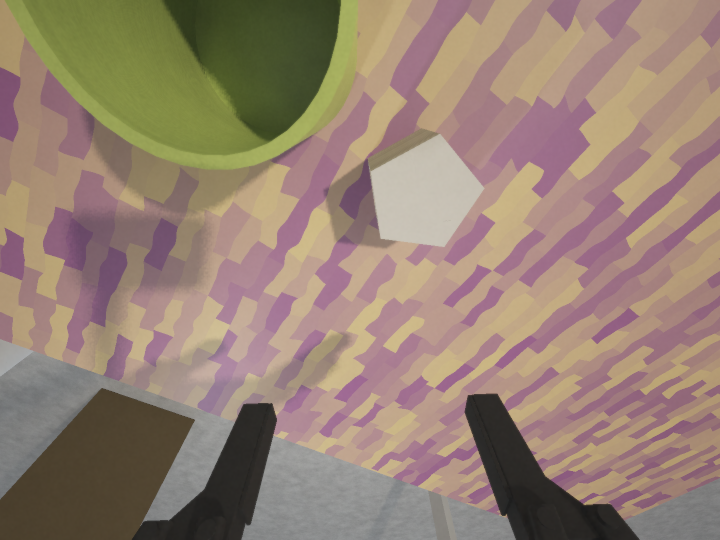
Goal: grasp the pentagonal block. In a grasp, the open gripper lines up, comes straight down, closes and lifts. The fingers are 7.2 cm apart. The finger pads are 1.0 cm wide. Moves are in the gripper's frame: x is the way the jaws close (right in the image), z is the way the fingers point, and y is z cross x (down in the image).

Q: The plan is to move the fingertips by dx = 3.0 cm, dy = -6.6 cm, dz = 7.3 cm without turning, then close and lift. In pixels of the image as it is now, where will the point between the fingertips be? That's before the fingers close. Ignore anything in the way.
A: [420, 183]

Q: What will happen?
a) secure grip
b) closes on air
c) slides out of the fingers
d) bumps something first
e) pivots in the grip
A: a
